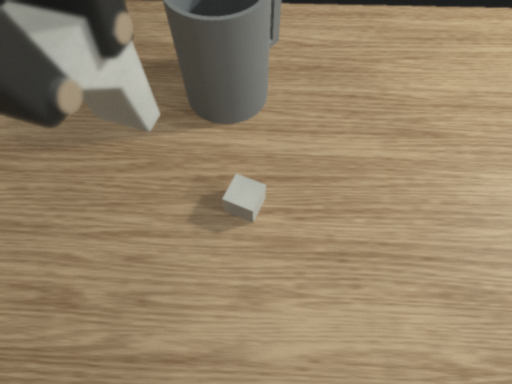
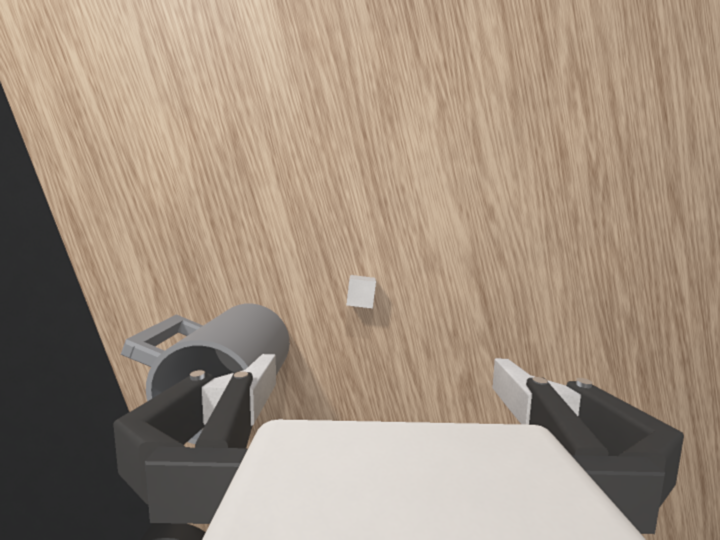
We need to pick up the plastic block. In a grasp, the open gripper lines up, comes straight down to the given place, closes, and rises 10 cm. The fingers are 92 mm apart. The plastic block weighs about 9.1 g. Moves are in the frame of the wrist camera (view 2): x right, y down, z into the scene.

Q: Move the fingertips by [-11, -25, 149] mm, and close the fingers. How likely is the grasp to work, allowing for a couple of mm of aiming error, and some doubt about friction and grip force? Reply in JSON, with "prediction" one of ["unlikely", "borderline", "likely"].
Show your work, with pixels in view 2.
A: Open fingertips: [306, 289] and [412, 291]
Their height above the table: 10 mm
Way in: clear.
The fingers overlap it by 9 mm from their tips.
Width at the pads: 22 mm
Once gripped, the pads press on it head-on.
Weight: about 9.1 g
Center of mass: [361, 291], 1 mm horizontally from the middle of where it's gripped
The pads can hold that.
Answer: {"prediction": "likely"}

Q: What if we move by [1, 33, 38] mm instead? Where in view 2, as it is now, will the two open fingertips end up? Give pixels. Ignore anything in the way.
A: [295, 409] and [466, 412]

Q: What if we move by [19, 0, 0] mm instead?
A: [320, 369] and [538, 373]
